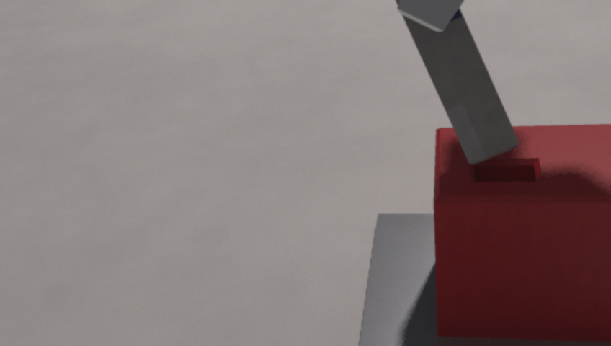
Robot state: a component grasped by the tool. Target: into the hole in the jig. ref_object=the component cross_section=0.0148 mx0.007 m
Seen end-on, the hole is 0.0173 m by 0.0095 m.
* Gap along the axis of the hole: 5.0 mm
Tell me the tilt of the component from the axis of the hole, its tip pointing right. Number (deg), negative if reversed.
24
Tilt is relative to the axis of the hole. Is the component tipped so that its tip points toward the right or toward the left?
Its tip points toward the right.
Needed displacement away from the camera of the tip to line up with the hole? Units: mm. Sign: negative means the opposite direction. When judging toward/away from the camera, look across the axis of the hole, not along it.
-0.6
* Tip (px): (494, 153)
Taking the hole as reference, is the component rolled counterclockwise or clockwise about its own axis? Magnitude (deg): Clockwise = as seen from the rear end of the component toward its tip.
Counterclockwise, 1 deg
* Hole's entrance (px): (504, 169)
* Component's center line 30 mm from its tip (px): (452, 59)
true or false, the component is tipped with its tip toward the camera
true
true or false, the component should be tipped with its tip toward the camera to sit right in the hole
false
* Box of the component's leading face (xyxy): [473, 143, 517, 164]
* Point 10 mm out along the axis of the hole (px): (505, 140)
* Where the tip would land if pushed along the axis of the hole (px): (494, 168)
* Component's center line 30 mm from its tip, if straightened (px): (497, 58)
